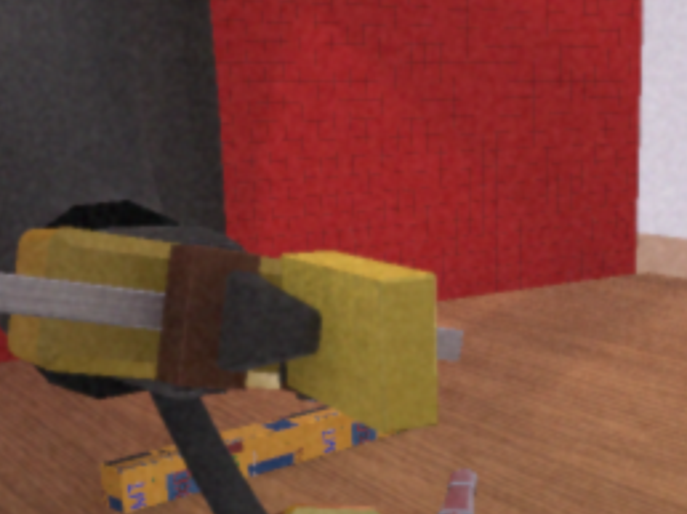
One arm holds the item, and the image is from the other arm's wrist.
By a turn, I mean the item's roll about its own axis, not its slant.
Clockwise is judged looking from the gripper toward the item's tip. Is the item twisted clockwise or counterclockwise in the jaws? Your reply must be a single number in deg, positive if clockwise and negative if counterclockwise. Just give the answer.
13

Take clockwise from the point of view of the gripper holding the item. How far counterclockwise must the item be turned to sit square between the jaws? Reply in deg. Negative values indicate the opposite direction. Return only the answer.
13

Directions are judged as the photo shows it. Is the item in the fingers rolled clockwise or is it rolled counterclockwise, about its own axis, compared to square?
counterclockwise
